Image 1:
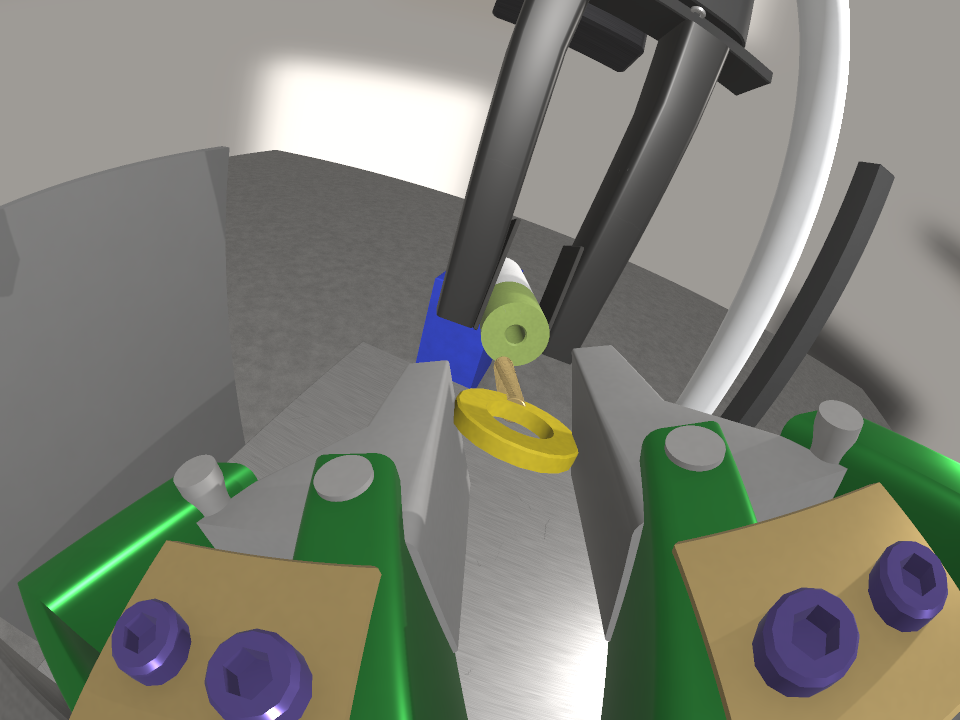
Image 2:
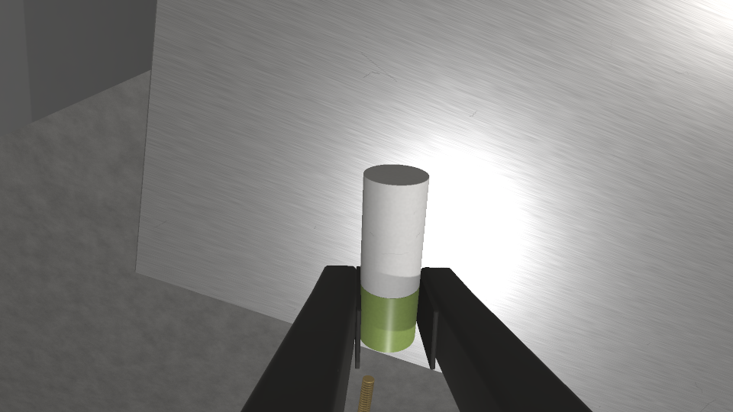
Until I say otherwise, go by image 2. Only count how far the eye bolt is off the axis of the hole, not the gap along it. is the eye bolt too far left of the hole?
yes
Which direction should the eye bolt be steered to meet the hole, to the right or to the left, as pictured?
It should be steered to the right.
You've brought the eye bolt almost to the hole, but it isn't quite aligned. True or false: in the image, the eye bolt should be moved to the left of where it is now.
False
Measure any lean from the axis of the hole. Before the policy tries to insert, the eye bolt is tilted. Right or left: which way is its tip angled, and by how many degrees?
Right, 5.3 degrees
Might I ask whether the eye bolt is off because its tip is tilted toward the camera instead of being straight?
No
